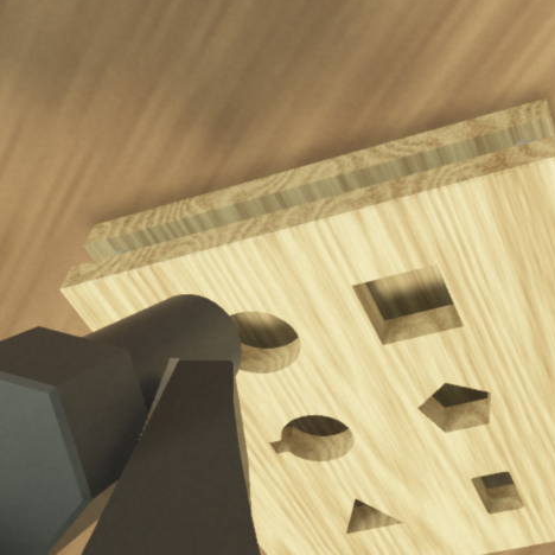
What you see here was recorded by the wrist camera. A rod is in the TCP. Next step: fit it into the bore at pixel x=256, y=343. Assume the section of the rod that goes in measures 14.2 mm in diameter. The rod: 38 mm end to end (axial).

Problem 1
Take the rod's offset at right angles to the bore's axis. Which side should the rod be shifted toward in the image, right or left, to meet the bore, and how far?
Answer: Right, 9 mm
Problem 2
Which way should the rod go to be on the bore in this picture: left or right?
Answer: right
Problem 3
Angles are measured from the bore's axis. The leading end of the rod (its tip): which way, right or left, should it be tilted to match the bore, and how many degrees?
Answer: Left, 20°
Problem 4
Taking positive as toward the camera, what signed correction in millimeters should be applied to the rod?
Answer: -25 mm
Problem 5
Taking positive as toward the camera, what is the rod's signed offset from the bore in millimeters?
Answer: +25 mm
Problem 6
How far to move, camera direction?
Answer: 25 mm away from the camera.
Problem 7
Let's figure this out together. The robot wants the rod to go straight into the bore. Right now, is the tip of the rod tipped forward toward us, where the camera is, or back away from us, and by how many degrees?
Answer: Back away from us, 27 degrees.
